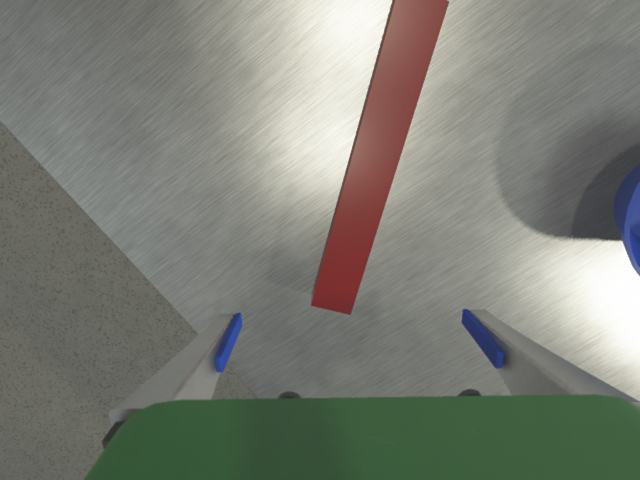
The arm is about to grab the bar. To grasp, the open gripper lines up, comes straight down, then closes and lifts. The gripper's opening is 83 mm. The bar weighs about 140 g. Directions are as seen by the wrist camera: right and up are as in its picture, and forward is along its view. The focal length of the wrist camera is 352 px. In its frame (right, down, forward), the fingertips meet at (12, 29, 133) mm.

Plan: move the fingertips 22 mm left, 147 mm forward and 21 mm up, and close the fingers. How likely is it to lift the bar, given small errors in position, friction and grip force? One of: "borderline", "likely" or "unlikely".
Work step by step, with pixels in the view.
Open fingertips: (255, 250) and (359, 249)
Their height above the table: 8 mm
Way in: a finger hits the bar at (362, 250).
Answer: unlikely

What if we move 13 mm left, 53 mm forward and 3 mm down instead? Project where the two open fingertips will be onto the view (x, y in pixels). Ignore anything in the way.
(240, 301) and (397, 299)

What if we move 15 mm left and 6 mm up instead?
(201, 304) and (421, 300)

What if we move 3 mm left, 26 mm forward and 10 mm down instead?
(248, 328) and (432, 325)

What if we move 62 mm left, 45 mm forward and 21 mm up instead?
(139, 257) and (302, 254)

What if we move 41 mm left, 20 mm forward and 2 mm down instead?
(158, 314) and (348, 311)

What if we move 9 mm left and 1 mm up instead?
(217, 316) and (436, 312)

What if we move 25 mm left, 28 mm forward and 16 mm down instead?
(202, 339) and (383, 336)

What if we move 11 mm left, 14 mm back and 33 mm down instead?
(201, 425) and (446, 422)
